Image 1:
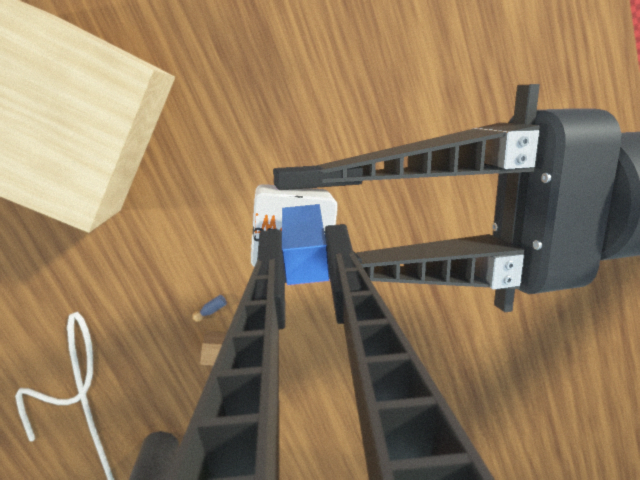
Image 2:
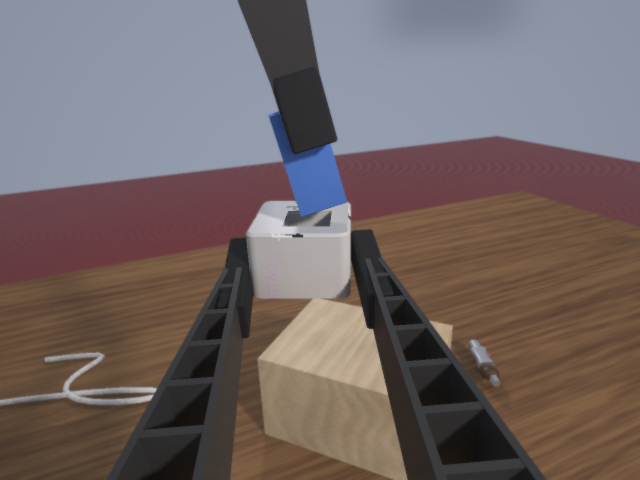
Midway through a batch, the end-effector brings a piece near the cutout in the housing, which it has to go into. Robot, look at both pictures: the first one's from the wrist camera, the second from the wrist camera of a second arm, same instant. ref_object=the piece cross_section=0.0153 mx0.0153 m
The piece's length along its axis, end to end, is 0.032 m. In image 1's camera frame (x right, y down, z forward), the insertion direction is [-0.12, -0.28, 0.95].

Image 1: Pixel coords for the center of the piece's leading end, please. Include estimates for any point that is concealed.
[302, 221]
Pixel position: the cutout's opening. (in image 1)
[300, 229]
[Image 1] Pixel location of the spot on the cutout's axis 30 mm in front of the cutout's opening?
[307, 251]
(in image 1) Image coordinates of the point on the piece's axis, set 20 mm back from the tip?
[304, 247]
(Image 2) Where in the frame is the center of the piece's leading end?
[321, 204]
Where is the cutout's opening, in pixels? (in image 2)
[308, 218]
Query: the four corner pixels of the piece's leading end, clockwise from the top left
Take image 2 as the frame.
[297, 205], [339, 192], [347, 202], [301, 217]
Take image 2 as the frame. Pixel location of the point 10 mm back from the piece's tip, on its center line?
[312, 175]
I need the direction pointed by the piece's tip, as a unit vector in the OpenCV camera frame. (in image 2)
[0.28, 0.90, 0.33]
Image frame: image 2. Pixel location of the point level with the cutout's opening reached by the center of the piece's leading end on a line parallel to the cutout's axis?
[321, 218]
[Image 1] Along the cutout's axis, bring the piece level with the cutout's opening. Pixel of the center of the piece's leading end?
[301, 218]
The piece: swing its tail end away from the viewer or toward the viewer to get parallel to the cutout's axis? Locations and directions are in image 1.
Toward
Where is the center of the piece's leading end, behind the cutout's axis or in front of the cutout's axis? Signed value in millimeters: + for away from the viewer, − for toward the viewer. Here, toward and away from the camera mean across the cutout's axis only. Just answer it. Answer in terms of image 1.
-4.3
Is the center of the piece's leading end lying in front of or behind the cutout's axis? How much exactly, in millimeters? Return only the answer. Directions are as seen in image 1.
4.3 mm in front
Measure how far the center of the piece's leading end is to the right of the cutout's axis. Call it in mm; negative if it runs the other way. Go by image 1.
1.7
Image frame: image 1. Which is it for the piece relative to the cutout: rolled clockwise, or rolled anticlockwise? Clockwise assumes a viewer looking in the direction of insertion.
Anticlockwise
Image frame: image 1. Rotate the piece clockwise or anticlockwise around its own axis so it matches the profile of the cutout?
Clockwise
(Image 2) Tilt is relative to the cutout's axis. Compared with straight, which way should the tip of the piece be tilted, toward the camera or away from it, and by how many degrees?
Away from the camera, 2°
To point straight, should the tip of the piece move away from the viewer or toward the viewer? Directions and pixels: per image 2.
away
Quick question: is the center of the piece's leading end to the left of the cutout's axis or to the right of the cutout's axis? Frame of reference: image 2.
Right
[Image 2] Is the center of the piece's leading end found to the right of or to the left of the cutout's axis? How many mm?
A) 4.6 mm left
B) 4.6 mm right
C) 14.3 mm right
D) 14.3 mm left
B
